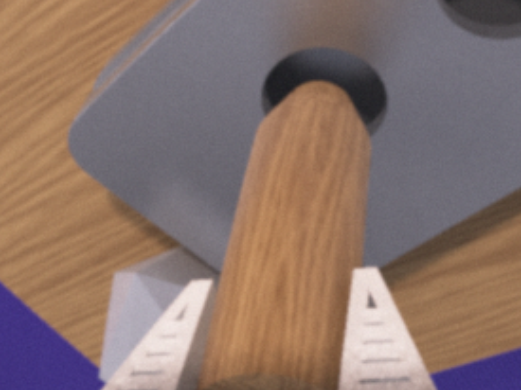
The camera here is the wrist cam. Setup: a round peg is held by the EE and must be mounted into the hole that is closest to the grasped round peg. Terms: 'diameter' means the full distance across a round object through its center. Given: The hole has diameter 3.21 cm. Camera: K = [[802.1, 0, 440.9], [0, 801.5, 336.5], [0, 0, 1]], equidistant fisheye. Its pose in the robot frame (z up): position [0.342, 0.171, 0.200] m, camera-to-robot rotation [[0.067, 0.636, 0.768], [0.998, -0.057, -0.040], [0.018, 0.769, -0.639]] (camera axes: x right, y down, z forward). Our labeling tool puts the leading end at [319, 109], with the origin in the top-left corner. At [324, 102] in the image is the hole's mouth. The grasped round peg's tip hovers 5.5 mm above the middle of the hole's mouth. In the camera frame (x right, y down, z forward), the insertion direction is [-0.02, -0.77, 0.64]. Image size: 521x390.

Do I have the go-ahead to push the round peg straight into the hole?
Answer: Yes. It's lined up and straight, so guide it straight in.

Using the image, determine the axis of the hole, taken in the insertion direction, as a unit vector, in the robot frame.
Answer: [0.00, 0.00, -1.00]

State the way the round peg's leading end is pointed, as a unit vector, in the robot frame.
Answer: [0.00, 0.00, -1.00]
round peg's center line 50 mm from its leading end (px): [296, 250]
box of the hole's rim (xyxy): [261, 47, 387, 152]
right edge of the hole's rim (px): [386, 112]
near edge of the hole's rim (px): [333, 48]
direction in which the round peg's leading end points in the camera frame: [-0.02, -0.77, 0.64]
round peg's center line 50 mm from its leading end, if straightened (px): [296, 250]
